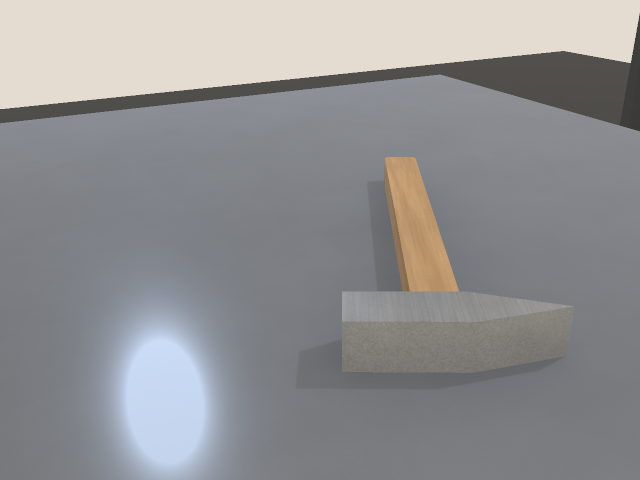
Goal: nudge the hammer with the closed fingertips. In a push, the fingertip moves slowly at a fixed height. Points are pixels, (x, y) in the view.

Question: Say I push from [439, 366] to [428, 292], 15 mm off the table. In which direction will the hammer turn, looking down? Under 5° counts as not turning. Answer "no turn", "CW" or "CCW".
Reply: no turn
